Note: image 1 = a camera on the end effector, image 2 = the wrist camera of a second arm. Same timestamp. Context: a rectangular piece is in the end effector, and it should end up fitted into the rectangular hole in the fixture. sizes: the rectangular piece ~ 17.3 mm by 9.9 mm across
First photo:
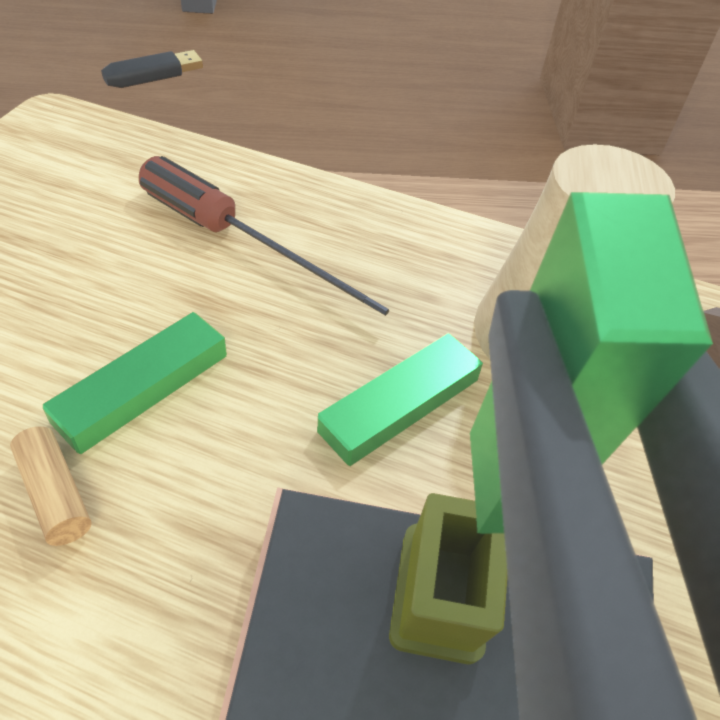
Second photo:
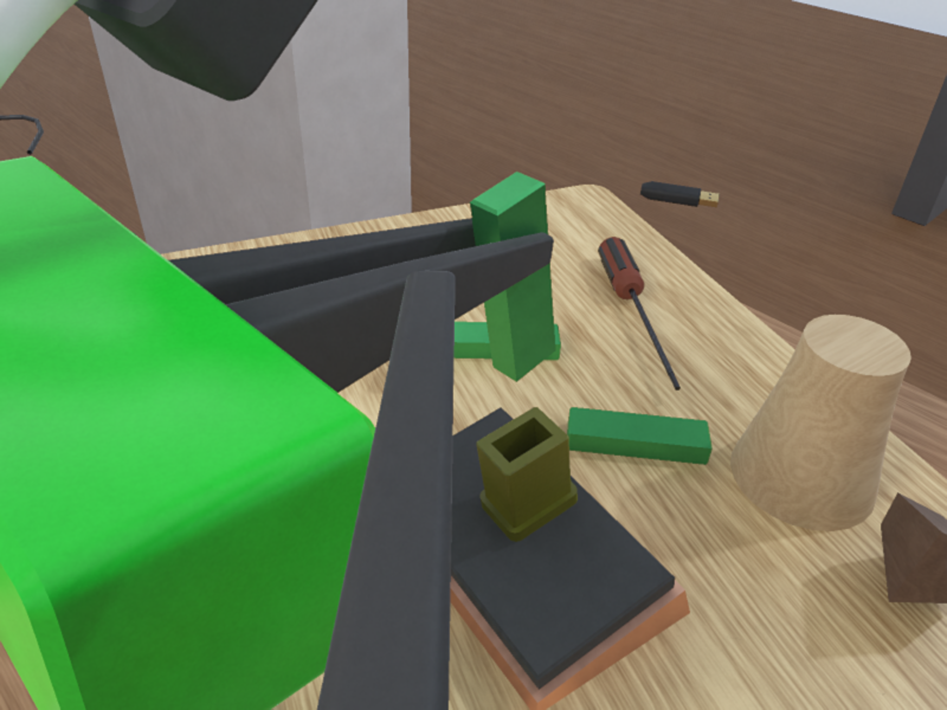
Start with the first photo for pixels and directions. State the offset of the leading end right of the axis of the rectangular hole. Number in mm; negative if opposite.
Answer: 1
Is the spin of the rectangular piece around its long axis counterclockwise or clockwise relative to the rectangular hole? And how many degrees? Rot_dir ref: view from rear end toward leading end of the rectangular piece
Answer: 10° counterclockwise
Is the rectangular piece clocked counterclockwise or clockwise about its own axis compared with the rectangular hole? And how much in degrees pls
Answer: 10° counterclockwise
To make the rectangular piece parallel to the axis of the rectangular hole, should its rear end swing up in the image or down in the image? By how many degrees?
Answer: 0°
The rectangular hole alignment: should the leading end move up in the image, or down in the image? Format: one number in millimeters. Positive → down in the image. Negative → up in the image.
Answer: 4
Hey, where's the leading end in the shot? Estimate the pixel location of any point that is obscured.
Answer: (502, 483)
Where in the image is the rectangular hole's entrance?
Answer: (463, 558)
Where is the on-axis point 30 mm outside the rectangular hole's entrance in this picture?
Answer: (493, 513)
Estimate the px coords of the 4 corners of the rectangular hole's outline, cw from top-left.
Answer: (443, 512), (493, 521), (485, 608), (433, 598)
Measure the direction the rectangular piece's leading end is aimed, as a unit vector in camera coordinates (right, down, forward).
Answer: [-0.04, 0.50, 0.87]
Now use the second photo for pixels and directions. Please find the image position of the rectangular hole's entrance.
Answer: (522, 439)
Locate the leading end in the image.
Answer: (524, 360)
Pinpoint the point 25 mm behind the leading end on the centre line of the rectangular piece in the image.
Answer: (518, 297)
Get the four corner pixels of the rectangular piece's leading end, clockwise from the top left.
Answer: (496, 368), (532, 341), (552, 352), (516, 381)
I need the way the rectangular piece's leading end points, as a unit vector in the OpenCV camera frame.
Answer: [0.12, 0.72, 0.69]
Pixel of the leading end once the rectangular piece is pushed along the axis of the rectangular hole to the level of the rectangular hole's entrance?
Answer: (532, 434)
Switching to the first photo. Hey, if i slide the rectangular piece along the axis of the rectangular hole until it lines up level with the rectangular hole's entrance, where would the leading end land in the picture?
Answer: (467, 540)
